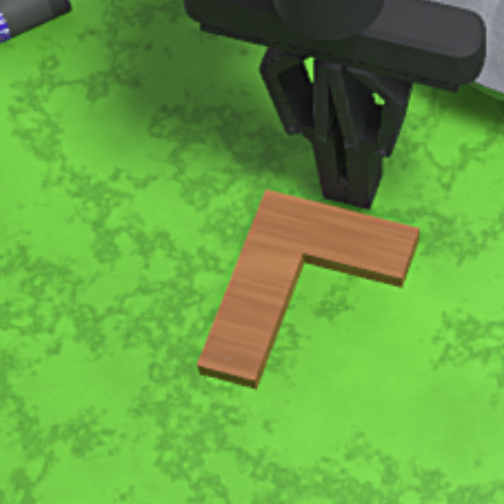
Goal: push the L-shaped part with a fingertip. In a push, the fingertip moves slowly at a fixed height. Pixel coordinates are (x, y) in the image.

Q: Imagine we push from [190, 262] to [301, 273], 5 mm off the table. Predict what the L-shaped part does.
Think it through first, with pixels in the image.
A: In the image, it goes mostly right.
The center of mass is at [295, 273].
The push's line passes through the center of mass.
Pushing right, through the center of mass, slides it with almost no turn.
Answer: It slides along with almost no turn.
